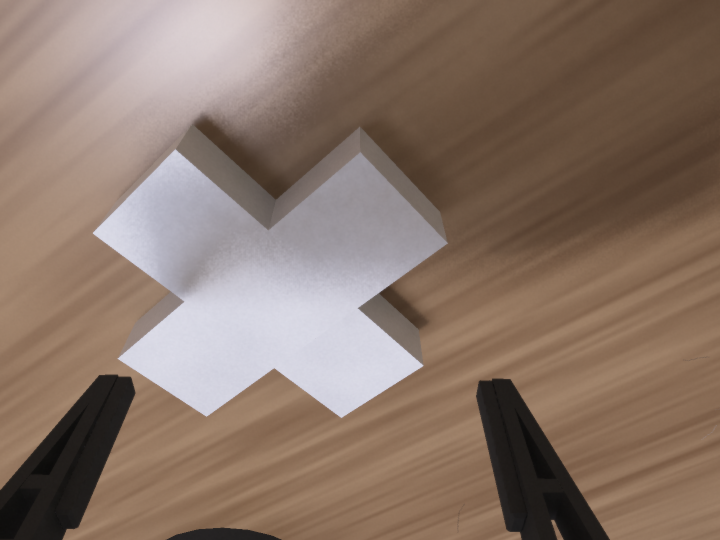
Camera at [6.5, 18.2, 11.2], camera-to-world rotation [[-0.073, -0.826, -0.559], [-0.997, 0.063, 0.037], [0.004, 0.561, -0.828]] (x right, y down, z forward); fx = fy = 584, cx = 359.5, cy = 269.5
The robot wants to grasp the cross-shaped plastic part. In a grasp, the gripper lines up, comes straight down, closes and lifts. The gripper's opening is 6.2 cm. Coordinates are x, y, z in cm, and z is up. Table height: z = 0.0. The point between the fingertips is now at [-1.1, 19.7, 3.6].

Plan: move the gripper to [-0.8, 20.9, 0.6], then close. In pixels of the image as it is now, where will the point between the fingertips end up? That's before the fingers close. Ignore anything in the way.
[261, 279]

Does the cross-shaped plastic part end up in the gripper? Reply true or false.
true

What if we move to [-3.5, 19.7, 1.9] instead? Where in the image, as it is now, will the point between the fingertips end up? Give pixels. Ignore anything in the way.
[324, 407]

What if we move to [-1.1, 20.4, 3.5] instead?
[265, 383]

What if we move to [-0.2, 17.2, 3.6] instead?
[445, 342]

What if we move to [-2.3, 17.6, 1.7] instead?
[412, 357]

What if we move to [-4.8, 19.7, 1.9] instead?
[330, 441]

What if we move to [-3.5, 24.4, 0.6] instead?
[139, 377]
